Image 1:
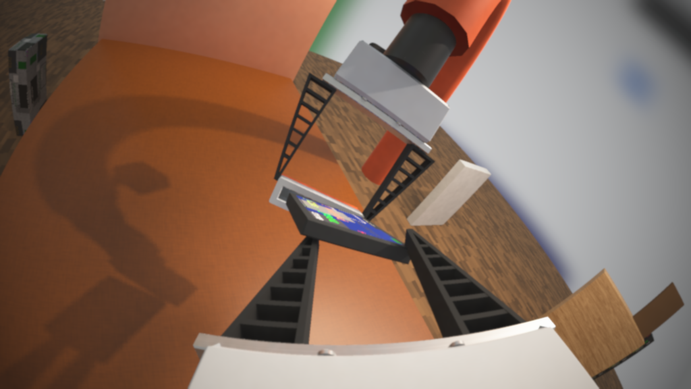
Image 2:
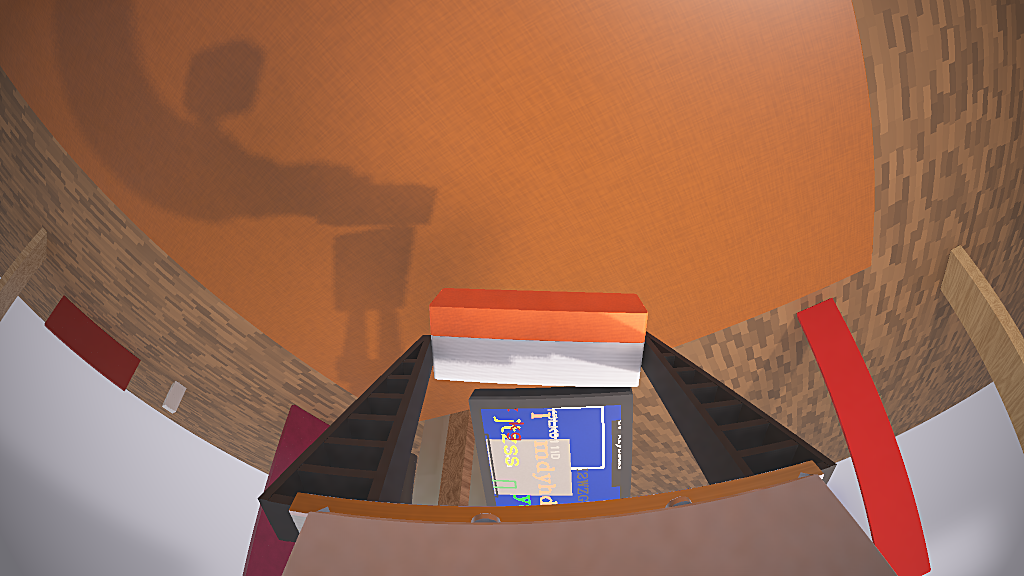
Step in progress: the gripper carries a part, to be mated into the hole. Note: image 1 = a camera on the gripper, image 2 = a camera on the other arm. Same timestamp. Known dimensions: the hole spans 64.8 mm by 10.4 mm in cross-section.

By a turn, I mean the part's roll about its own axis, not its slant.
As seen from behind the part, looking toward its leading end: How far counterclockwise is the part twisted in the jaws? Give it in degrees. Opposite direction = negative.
-21

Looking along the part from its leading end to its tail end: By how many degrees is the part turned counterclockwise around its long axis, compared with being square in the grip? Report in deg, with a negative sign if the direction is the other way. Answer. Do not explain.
21

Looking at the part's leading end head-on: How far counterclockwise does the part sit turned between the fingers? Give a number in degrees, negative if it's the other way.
21

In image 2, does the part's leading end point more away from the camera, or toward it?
toward
